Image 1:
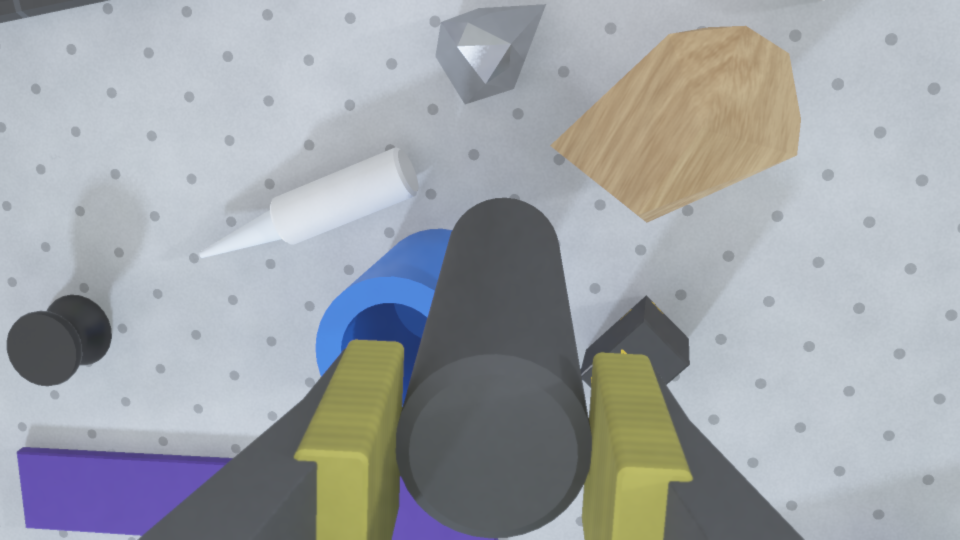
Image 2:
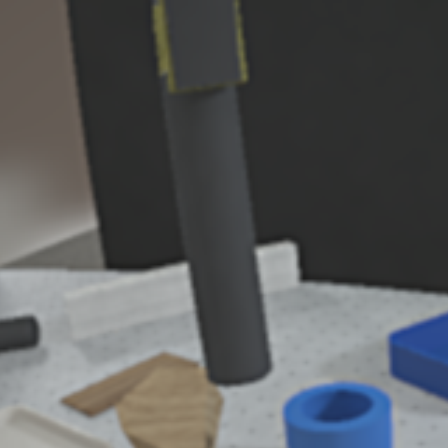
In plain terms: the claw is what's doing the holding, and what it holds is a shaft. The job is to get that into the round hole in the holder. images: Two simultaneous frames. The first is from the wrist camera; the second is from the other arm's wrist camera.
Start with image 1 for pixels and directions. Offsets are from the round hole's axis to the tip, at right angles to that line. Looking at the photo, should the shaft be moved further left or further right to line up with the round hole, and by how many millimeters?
Further left, 28.3 mm

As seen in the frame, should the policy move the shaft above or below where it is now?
Below

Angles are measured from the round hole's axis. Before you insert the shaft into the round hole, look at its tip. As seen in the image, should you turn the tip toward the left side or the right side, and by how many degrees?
The right side, 7.9 degrees
